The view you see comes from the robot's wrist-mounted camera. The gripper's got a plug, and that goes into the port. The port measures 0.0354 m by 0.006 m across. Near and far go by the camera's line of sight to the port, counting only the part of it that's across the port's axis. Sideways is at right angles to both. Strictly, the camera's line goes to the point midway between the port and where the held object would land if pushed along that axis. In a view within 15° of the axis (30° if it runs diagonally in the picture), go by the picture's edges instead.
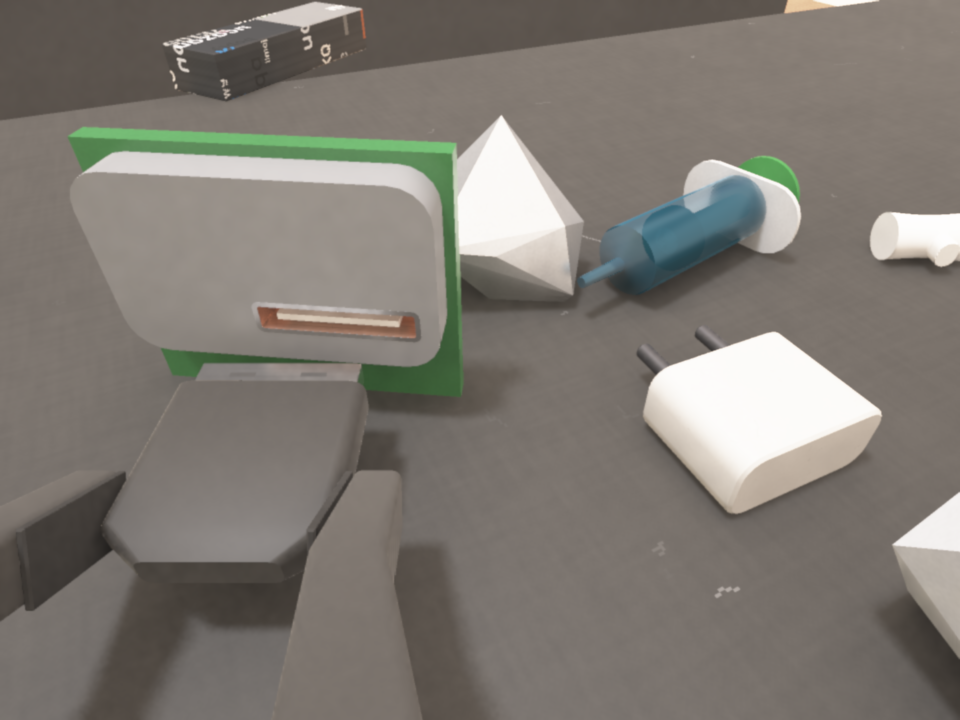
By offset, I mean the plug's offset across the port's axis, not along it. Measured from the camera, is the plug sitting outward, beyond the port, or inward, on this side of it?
Outward
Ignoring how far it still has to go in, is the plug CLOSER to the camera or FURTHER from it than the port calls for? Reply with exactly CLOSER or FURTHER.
FURTHER
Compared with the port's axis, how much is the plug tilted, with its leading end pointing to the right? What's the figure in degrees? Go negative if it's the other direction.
-5
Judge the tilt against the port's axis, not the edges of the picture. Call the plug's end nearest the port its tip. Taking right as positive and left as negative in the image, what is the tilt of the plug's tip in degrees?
-5°
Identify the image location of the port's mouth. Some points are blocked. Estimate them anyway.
(336, 322)
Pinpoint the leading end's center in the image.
(285, 371)
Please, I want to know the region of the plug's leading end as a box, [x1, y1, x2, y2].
[203, 362, 364, 380]
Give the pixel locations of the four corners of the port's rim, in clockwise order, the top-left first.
(256, 306), (414, 316), (416, 338), (262, 327)
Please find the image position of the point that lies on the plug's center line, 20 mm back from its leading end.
(260, 438)
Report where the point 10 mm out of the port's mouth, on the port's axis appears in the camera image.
(322, 351)
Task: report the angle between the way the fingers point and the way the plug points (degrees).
31
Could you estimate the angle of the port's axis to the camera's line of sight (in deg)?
42
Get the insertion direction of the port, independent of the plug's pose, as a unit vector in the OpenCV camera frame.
[0.11, -0.65, 0.75]
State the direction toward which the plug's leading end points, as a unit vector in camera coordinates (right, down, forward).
[0.00, -0.64, 0.77]
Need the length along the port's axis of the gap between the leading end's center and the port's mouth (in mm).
8.2
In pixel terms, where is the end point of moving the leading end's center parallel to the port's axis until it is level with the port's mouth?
(297, 348)
